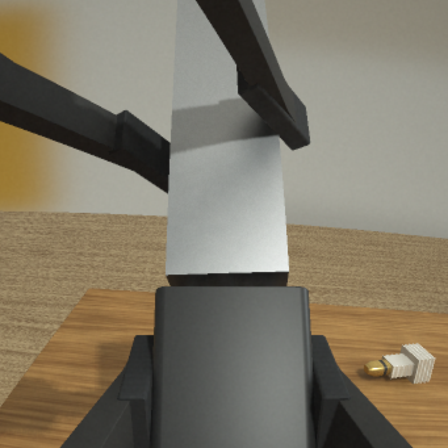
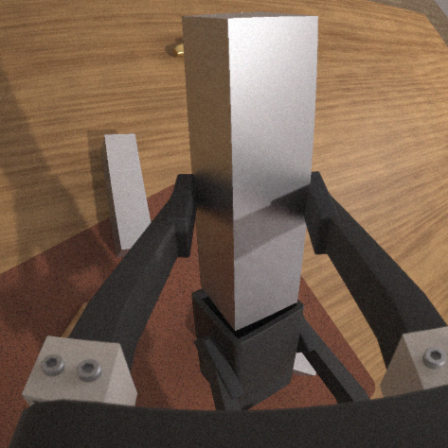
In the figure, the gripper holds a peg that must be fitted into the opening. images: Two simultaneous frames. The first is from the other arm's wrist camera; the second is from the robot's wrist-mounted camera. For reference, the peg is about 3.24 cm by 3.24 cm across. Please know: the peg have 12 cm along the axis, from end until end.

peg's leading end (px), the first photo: (229, 294)
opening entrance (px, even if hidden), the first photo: (230, 310)
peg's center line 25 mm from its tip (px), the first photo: (228, 218)
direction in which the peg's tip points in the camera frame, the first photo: [-0.01, 0.95, -0.32]
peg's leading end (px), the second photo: (247, 294)
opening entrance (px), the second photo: (247, 300)
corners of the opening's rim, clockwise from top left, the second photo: (197, 294), (253, 268), (297, 305), (238, 339)
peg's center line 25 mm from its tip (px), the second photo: (248, 252)
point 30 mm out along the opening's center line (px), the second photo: (247, 251)
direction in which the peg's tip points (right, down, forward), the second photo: [0.04, 0.91, 0.42]
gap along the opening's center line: 4.7 mm
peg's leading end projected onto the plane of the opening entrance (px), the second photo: (247, 301)
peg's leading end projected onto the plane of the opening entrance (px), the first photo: (230, 309)
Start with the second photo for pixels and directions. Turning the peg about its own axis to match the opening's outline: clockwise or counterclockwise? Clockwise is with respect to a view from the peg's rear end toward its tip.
counterclockwise
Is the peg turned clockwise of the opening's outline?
Yes.
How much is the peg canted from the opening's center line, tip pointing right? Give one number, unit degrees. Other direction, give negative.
+0.1
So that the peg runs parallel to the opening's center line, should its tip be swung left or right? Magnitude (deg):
0.1° left
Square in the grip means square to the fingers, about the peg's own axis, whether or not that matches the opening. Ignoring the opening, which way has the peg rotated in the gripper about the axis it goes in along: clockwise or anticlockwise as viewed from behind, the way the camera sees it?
anticlockwise
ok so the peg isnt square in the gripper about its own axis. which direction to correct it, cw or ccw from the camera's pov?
cw
